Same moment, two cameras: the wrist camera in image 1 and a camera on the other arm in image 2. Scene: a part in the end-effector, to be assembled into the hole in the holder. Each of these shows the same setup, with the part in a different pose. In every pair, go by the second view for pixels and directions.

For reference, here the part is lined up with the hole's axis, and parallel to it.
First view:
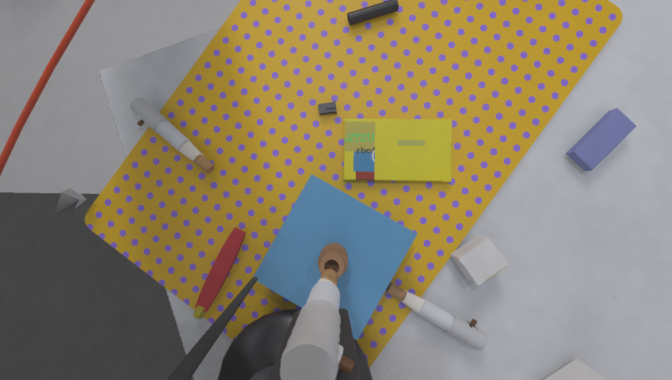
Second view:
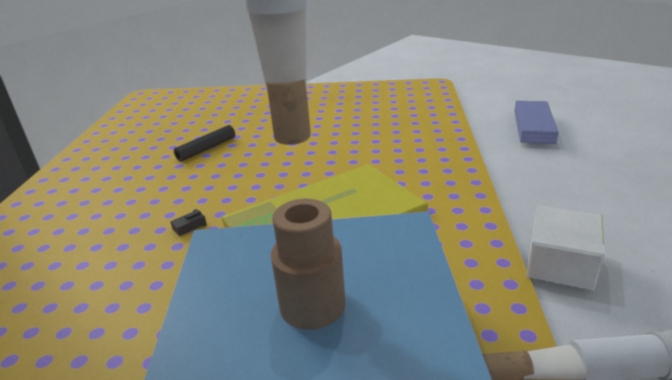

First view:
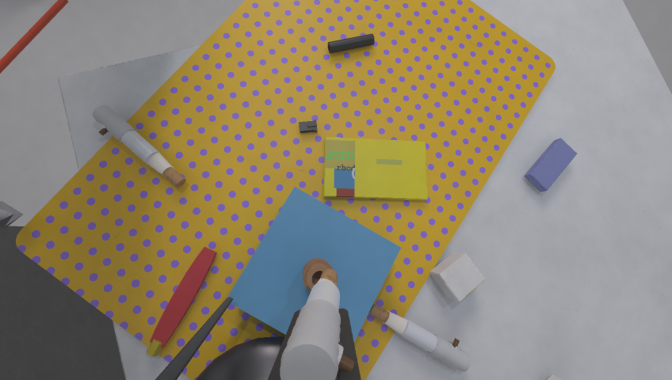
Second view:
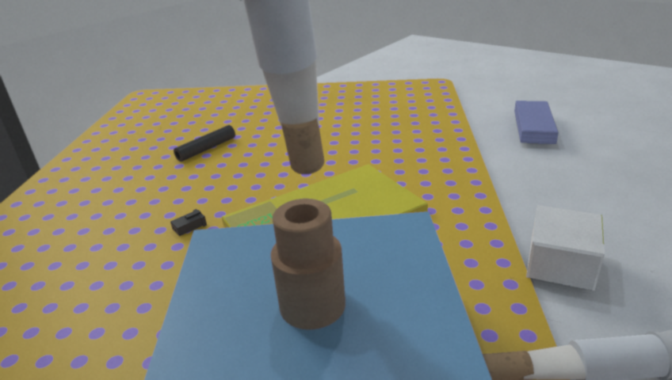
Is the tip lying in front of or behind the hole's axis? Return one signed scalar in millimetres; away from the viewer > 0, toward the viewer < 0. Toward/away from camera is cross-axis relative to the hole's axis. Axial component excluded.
4.1
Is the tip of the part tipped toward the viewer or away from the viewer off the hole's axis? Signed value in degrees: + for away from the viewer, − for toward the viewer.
11.1
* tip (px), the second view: [307, 163]
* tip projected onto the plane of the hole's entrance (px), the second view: [311, 203]

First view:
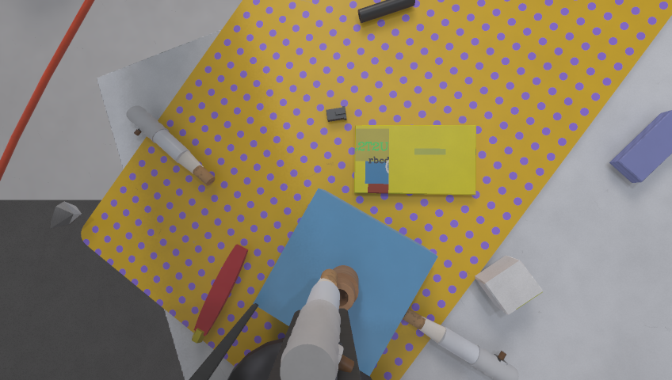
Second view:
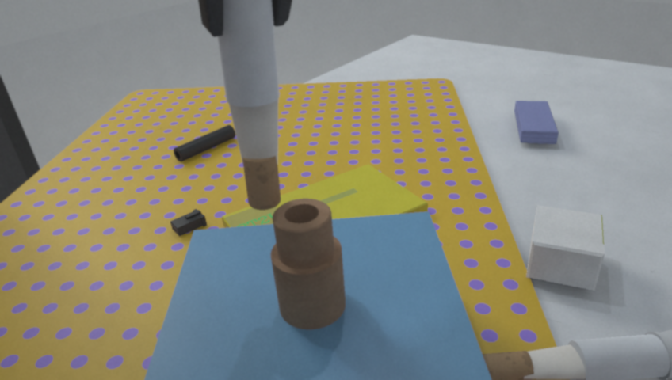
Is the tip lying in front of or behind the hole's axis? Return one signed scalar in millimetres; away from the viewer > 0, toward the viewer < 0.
7.7
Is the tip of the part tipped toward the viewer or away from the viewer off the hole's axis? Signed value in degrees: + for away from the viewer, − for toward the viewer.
-0.7
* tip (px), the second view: [264, 201]
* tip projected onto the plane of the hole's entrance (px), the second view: [264, 202]

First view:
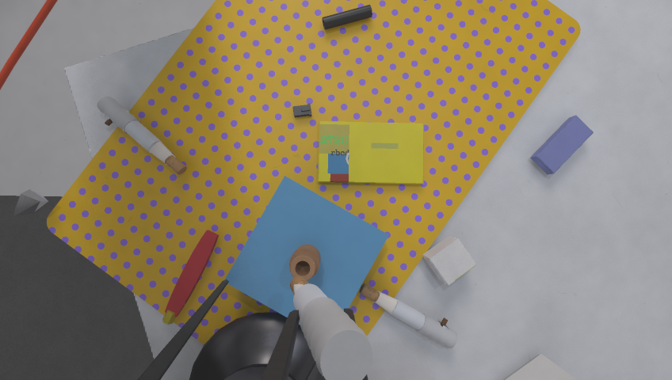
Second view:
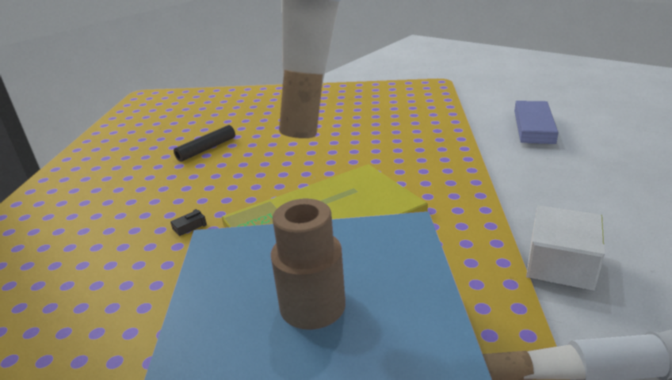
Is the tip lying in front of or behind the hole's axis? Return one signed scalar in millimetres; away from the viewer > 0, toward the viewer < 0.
-2.4
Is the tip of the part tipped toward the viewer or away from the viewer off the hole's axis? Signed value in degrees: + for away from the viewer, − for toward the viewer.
-9.2
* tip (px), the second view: [297, 133]
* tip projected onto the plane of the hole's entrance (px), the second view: [307, 217]

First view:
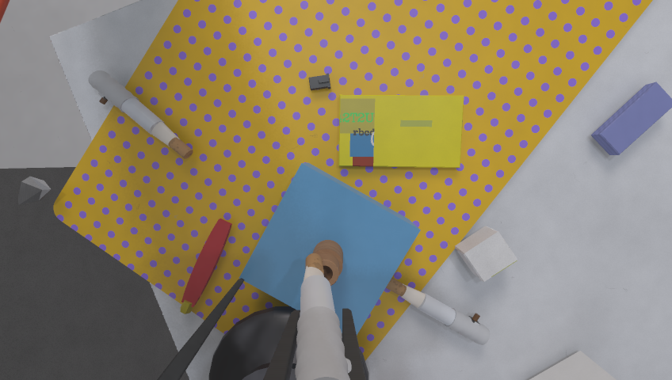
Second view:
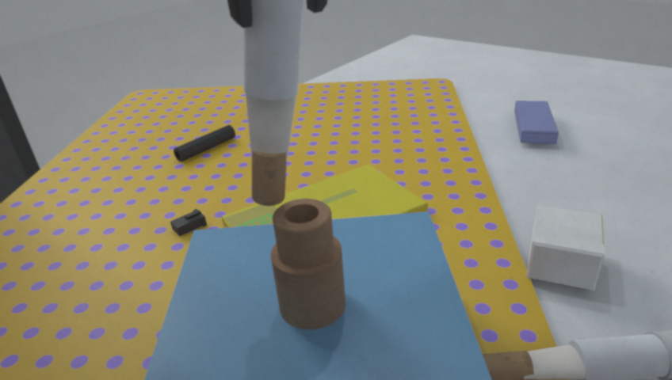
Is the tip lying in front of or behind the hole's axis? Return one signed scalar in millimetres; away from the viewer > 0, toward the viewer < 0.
5.3
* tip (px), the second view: [268, 197]
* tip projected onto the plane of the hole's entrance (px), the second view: [269, 206]
